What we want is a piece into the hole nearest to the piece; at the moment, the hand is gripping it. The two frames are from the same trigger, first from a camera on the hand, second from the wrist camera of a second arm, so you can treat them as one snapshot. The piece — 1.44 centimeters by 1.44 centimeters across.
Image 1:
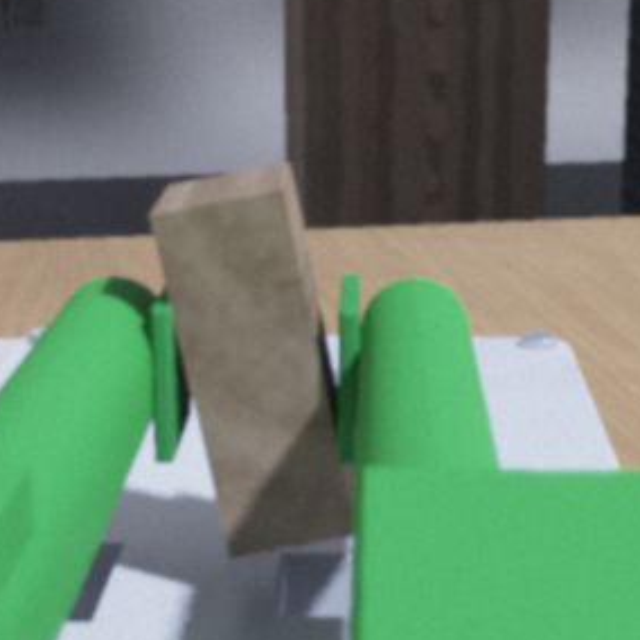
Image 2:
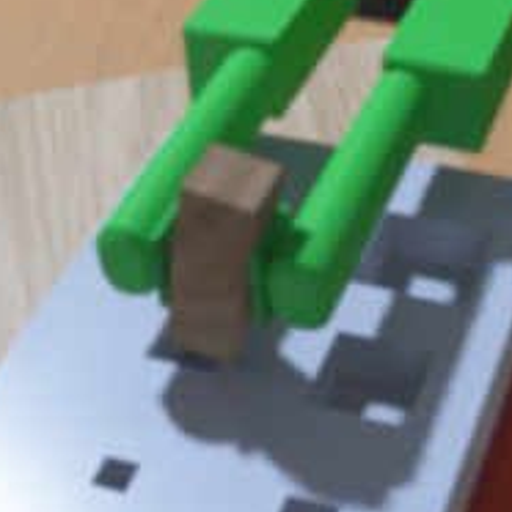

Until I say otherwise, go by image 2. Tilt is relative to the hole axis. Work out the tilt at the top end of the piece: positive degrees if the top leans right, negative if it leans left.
+11°
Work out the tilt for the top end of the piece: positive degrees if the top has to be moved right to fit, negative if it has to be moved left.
-11°
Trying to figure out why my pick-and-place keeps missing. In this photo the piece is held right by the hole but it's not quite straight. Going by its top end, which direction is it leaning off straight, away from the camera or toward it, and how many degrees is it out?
Toward the camera, 5°
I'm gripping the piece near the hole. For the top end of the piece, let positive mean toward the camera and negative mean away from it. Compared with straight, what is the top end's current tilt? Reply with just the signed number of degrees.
5
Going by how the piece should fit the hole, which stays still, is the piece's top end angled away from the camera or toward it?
The top end is angled 5 degrees toward the camera.
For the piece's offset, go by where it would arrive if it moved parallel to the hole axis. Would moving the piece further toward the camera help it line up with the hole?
No
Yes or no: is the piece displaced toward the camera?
Yes
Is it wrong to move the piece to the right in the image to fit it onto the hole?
Yes
